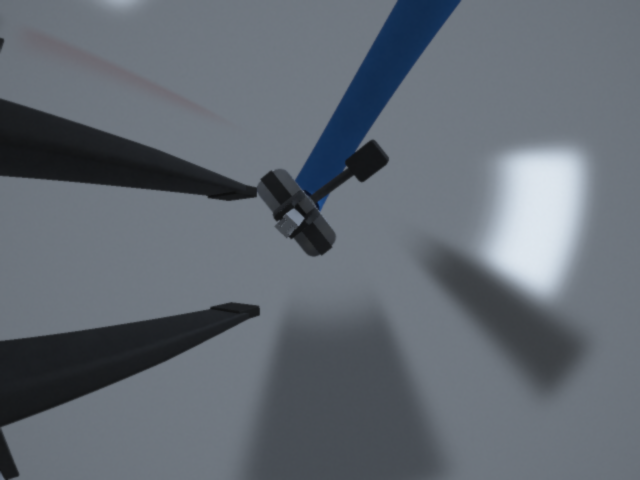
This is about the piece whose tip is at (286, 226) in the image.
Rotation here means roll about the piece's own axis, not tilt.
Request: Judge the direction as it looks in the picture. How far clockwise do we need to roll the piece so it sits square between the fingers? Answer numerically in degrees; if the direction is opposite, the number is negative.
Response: +7.9

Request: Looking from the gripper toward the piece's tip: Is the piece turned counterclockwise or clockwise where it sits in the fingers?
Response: Clockwise
